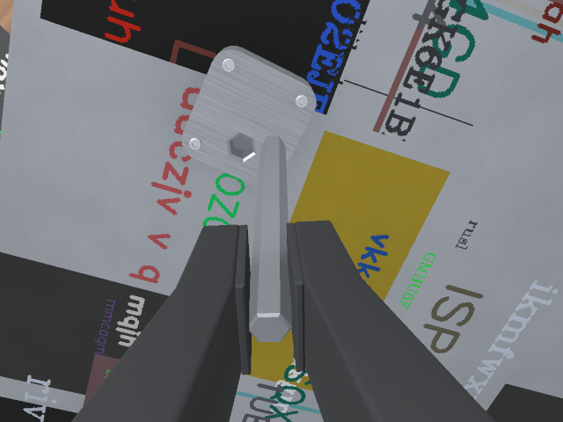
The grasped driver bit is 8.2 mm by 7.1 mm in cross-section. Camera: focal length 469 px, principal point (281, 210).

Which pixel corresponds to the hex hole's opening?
(241, 147)
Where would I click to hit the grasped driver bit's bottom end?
(273, 145)
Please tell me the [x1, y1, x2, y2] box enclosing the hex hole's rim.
[229, 135, 253, 159]
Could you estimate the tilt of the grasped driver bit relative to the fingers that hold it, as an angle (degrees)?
8 deg
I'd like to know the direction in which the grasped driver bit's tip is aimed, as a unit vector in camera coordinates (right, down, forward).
[-0.01, -0.52, 0.85]
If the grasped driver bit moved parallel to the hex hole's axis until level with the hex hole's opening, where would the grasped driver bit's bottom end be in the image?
(272, 135)
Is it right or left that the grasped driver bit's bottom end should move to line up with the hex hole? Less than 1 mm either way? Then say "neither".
left
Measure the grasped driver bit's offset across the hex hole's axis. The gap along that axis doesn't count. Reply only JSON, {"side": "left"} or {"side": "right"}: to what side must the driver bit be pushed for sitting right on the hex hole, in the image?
{"side": "left"}
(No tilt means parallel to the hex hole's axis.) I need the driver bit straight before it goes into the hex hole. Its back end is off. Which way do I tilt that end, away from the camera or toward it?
Toward the camera.
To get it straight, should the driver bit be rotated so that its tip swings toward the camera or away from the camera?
Away from the camera
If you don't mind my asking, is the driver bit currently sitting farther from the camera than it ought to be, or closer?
closer
